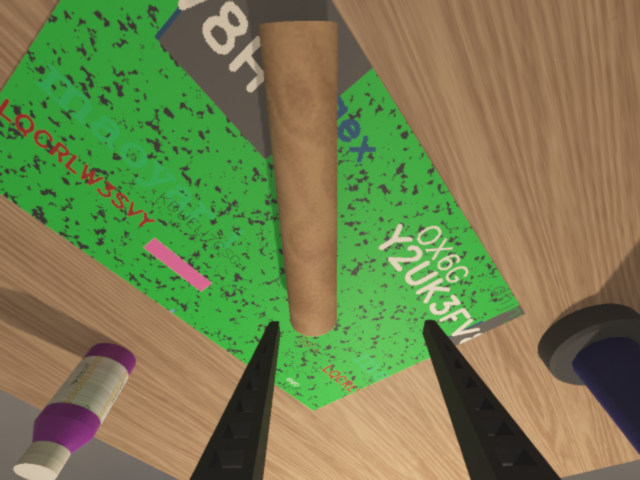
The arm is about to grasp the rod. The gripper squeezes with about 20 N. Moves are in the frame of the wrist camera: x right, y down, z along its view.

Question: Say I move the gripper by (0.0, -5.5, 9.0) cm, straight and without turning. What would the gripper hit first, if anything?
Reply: The rod

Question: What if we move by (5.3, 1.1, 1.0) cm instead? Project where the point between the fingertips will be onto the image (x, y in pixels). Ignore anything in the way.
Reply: (456, 344)

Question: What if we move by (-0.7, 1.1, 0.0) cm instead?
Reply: (335, 351)

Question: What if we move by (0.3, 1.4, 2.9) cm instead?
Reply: (351, 337)

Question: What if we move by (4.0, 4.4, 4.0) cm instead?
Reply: (412, 381)

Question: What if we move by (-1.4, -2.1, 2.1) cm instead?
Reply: (321, 276)

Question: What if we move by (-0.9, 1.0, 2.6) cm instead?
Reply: (330, 332)

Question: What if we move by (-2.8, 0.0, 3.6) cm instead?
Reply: (295, 309)

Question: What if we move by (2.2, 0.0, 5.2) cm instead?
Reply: (378, 303)
